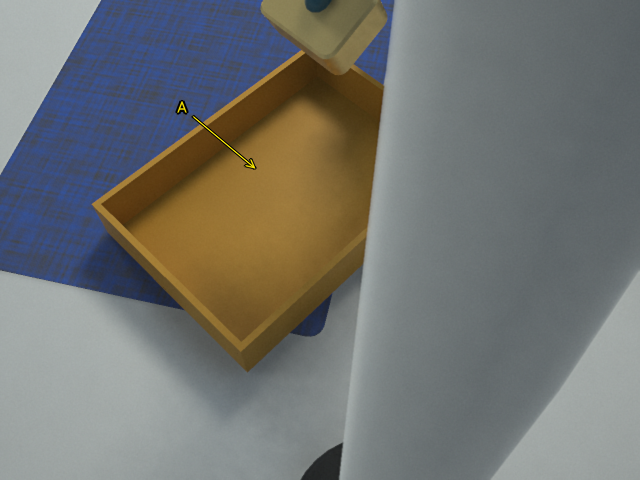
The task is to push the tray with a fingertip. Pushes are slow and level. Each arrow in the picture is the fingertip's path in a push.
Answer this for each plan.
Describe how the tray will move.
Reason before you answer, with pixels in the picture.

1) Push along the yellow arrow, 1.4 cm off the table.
Center of mass: (286, 194)
Path: (193, 116) to (254, 167)
Looking along the push, its line passes 0.1 cm right of the center of mass.
That leaves almost no lever to turn it.
Answer: It slides along with almost no turn.
